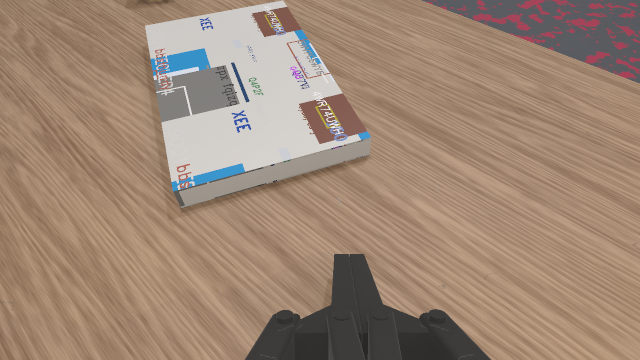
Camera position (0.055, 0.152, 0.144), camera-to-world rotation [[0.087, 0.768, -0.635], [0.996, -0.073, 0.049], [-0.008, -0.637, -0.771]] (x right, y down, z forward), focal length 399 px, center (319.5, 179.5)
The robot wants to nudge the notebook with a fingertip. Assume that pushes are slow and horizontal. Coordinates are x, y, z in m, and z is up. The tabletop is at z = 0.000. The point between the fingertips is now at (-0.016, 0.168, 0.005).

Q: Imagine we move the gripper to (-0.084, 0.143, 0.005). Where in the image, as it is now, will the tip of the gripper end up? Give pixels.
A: (279, 144)

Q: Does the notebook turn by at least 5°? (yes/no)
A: no
